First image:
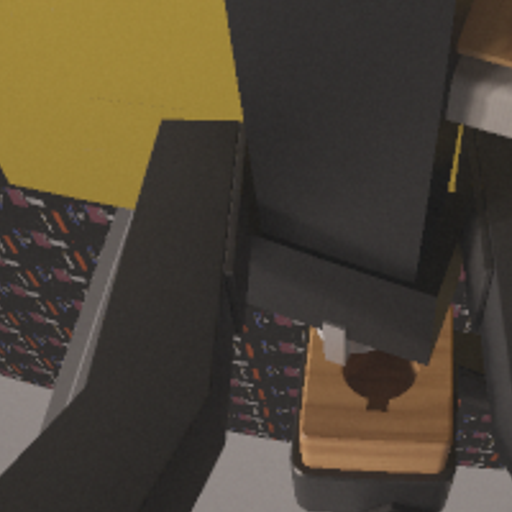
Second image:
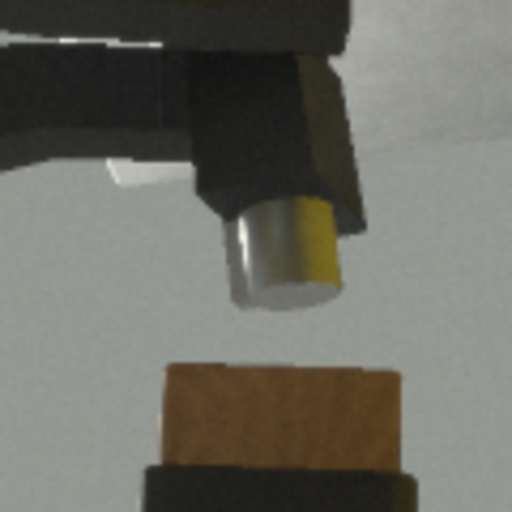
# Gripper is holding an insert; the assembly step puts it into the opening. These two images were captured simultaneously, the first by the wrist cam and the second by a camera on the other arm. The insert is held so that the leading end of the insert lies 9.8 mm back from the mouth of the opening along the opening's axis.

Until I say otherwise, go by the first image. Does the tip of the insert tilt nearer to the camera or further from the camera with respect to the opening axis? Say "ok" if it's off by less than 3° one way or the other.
further
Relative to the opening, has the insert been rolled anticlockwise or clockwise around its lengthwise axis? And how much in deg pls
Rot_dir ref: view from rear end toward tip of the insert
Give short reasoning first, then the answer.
Across its tip, its midline runs from [319, 306] to [389, 330]
Matched to the opening, that would run from [316, 316] to [391, 320]
So it's rolled about 17° clockwise
Answer: 17° clockwise
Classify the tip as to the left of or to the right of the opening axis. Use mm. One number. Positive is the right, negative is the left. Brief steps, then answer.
Tip at [354, 318], opening at [379, 367]
Gap along the axis ≈ 9.8 mm
Pushed straight in, it lands at [353, 358]
Its miss has a component of 26.8 px to the left
Scale that way ≈ 8.34 px/mm
Offset = 26.8 / 8.34 = 3.2 mm
Answer: -3.2
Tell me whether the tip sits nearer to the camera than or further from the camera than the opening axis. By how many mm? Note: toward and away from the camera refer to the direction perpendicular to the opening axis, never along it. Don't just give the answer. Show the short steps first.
The first image: tip at [354, 318], opening at [379, 367]
The second image: tip at [295, 297], opening at [282, 390]
Let g be the gap along the axis, d the offset away from the first image's camera, and s the offset to the right in the first image
s ≈ -3.2 mm
In the first image it looks 5.4 mm out along the axis: 0.46 g + 0.89 d + 0.03 s = 5.4
In the second image it looks 8.7 mm out along the axis: 0.97 g + 0.25 s = 8.7
Solving: g = 9.8 mm, d = 1.1 mm
Answer: 1.1 mm further
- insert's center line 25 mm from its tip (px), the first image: [356, 211]
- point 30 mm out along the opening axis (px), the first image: [389, 220]
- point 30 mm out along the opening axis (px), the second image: [291, 83]
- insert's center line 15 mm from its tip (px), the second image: [277, 147]
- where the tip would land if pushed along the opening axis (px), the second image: [292, 399]
